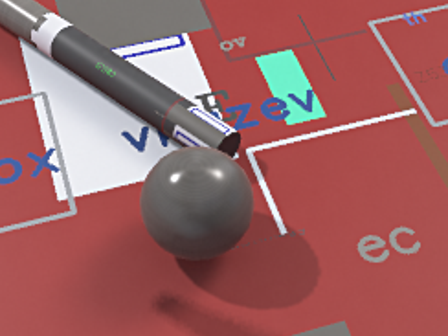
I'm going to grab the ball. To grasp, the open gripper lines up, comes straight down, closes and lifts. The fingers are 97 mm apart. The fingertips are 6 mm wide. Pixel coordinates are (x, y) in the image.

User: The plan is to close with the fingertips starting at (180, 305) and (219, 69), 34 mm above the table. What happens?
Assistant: It slips out of the fingers as they lift.
